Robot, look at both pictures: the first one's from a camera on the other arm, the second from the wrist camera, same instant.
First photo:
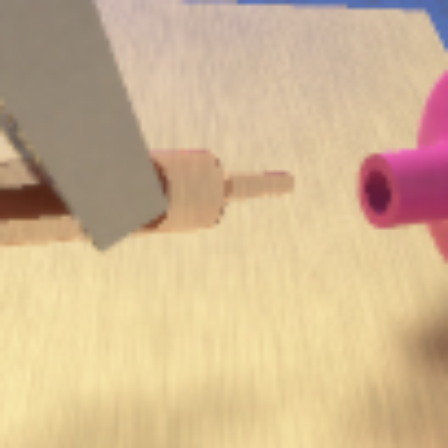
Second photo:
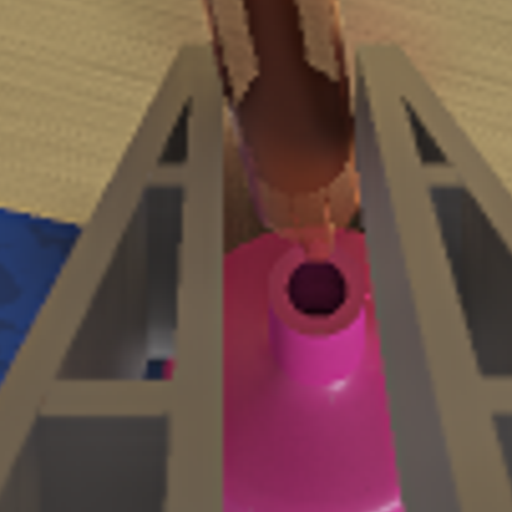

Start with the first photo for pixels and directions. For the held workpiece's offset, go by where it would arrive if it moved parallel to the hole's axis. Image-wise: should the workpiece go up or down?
Down

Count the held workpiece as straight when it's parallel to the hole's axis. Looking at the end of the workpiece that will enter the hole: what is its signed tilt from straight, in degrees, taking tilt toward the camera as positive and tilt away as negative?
-7°

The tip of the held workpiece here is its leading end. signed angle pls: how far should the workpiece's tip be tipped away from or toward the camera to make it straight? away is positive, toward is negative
-7°

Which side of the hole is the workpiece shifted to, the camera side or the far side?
The camera side, 1.4 mm.

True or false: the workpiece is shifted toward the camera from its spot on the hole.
True

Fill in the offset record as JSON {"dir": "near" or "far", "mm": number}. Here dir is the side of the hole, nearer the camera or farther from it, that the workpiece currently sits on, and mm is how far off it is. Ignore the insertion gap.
{"dir": "near", "mm": 1.4}

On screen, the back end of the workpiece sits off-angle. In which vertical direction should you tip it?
Down

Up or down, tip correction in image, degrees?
Up 3°

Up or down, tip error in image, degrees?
Down 3°
